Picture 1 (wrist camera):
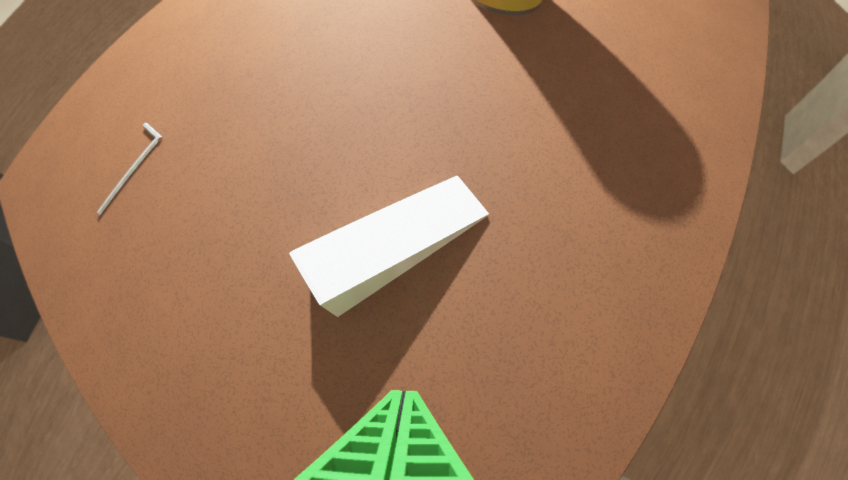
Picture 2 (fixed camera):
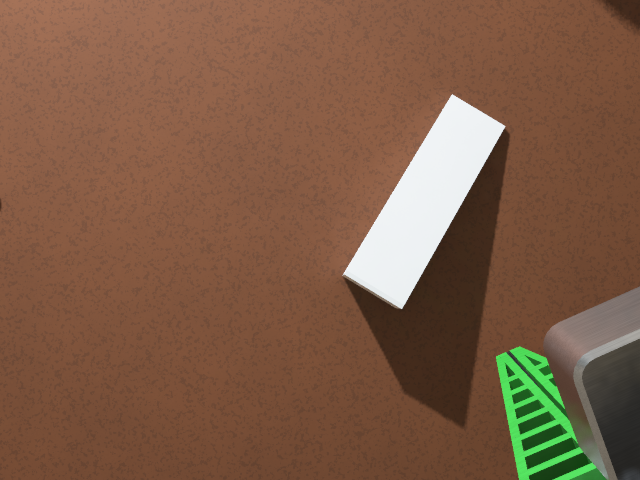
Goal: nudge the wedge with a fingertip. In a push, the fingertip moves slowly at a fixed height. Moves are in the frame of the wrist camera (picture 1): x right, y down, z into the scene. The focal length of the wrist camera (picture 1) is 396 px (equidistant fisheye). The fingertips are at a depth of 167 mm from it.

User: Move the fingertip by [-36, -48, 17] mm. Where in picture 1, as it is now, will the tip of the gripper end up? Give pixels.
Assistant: [329, 291]

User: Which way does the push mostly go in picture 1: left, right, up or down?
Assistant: up

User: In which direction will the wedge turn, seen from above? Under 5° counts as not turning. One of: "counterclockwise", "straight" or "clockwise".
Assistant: clockwise

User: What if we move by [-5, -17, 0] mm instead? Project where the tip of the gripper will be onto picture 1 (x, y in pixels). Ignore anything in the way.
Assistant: [391, 367]

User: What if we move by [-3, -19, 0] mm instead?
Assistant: [397, 363]
